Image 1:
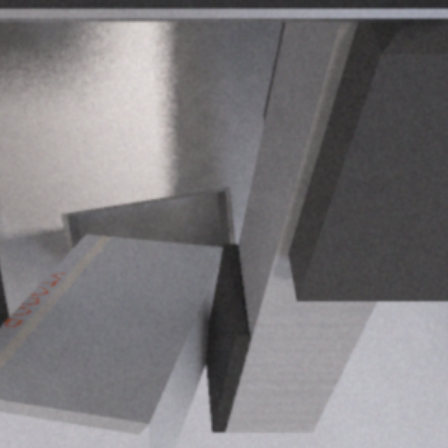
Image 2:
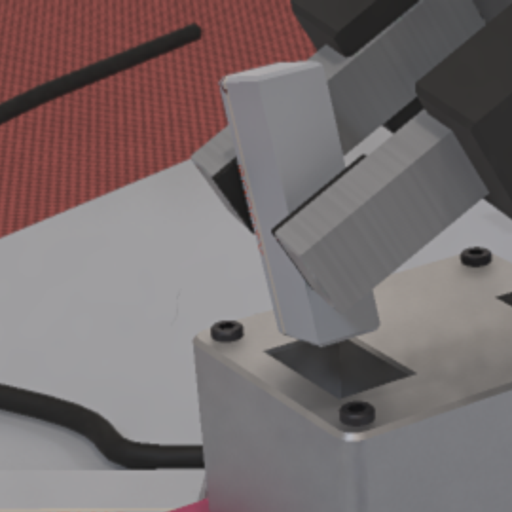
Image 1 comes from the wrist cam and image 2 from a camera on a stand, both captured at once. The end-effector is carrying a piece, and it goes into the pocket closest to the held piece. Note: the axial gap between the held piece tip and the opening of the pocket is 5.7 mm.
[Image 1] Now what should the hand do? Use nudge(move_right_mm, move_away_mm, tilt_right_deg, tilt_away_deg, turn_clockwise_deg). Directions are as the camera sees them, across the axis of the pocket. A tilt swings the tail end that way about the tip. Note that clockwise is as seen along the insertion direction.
nudge(0.0, -1.5, 16, -2, -10)
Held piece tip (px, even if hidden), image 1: (155, 277)
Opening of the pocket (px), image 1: (152, 254)
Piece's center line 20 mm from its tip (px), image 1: (114, 344)
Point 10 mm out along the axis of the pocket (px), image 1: (155, 277)
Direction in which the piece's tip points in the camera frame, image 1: [0.29, -0.50, 0.82]
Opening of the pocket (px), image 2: (339, 362)
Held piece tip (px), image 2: (329, 333)
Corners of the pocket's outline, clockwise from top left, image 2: (267, 351), (338, 329), (412, 373), (340, 396)
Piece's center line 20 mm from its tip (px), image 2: (301, 212)
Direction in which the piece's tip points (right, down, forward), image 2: [0.21, 0.91, 0.36]
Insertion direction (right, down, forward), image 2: [0.03, 0.83, 0.56]
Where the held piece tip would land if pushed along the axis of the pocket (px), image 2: (331, 364)
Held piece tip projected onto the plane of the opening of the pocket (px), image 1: (153, 264)
